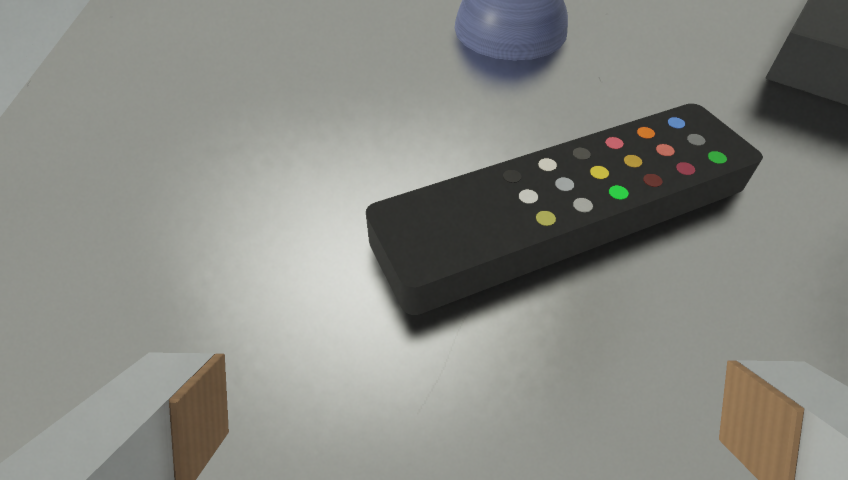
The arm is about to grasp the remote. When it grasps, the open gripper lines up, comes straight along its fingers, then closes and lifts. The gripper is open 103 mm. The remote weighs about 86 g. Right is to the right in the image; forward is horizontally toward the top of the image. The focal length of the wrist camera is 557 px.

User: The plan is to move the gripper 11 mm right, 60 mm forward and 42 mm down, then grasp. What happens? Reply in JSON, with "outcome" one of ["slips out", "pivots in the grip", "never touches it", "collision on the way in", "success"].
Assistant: {"outcome": "slips out"}

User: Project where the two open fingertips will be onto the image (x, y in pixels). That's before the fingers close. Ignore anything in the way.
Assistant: [334, 279] and [641, 283]

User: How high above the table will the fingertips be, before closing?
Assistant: 13 mm
